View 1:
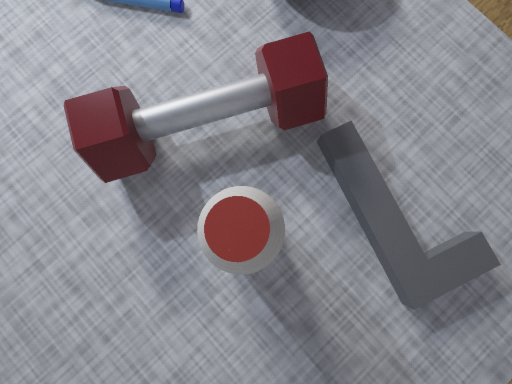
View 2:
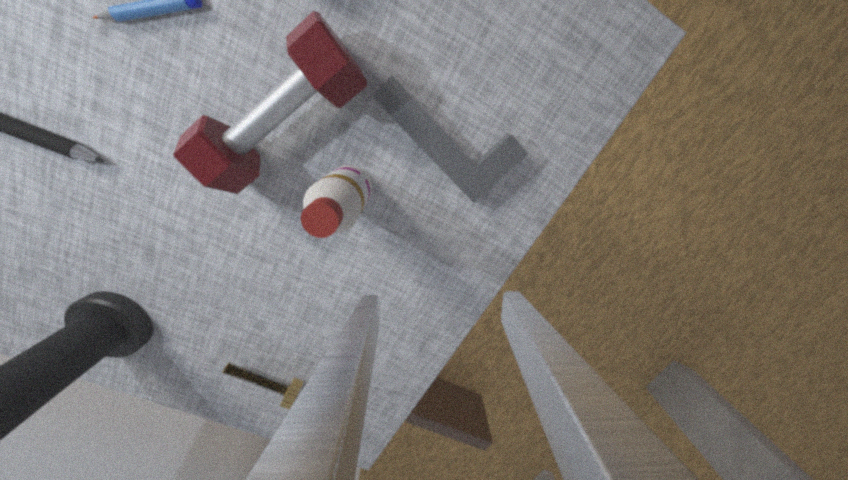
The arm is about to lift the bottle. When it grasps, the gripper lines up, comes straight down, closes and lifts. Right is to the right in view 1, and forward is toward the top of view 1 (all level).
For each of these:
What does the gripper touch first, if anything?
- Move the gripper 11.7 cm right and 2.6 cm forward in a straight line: Nothing
